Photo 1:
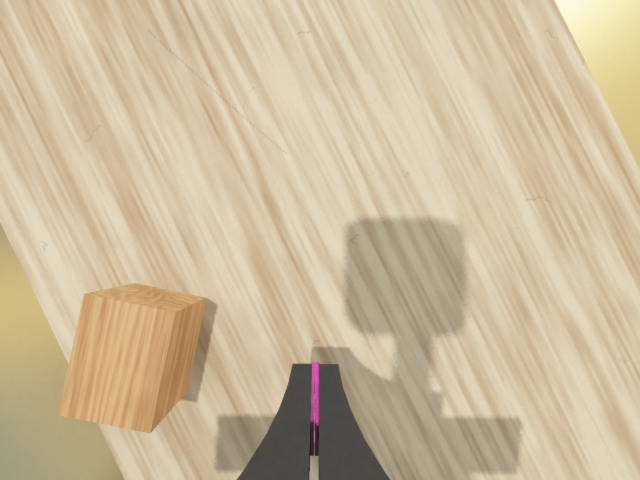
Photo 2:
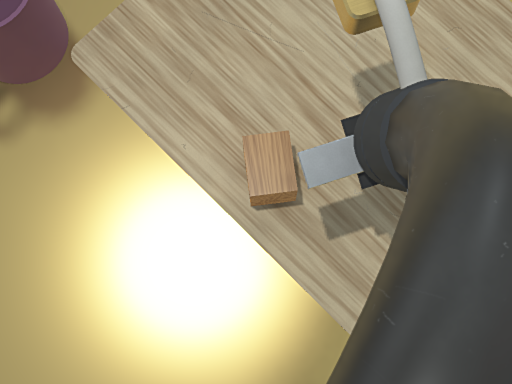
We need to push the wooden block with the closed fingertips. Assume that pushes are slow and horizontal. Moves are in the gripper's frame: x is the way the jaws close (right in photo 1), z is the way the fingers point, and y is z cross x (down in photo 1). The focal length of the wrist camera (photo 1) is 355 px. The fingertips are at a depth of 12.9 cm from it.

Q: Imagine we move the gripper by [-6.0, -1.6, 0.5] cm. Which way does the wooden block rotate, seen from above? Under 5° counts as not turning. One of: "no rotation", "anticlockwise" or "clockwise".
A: anticlockwise

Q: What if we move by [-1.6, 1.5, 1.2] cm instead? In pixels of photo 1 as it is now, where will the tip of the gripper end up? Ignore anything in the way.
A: [274, 390]
